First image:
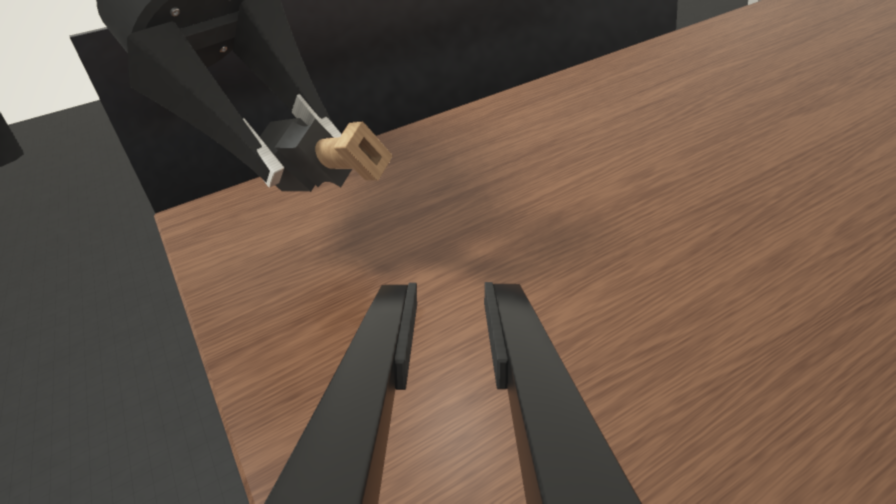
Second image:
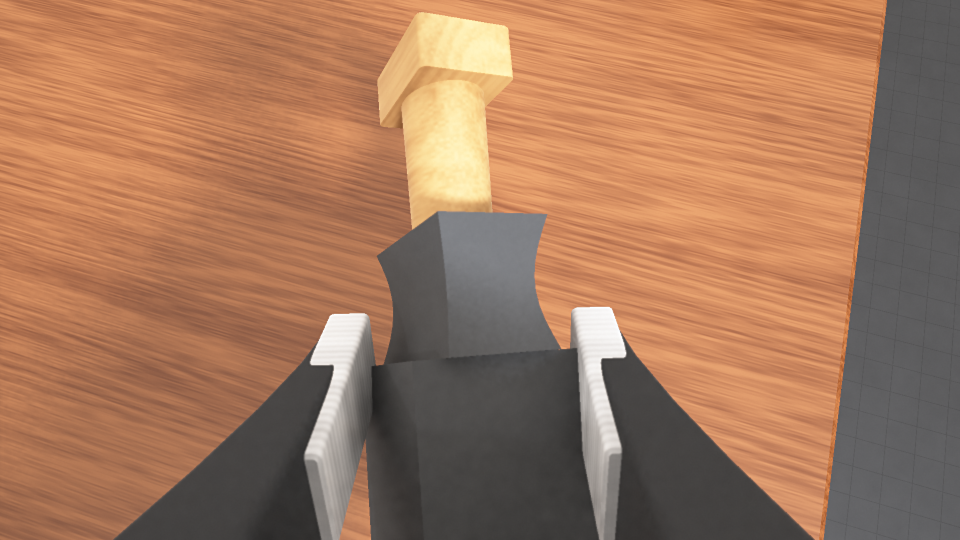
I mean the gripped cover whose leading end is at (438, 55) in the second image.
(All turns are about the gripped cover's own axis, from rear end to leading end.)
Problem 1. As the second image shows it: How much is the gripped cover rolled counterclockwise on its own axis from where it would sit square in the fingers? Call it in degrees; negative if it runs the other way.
-26

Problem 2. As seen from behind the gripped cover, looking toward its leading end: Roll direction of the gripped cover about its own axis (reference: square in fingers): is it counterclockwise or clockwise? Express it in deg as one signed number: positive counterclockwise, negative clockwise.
-26

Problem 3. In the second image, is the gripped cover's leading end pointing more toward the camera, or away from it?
away
